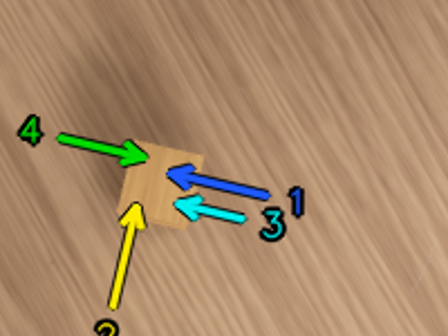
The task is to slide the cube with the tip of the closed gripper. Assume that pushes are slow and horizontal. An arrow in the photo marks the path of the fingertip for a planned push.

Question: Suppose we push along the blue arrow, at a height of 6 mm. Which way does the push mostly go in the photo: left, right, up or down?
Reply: left

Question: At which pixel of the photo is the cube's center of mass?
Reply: [159, 186]

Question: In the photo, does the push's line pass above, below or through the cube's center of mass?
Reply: Above it

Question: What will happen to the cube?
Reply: It slides, and turns counterclockwise by about 35° (seen from above).
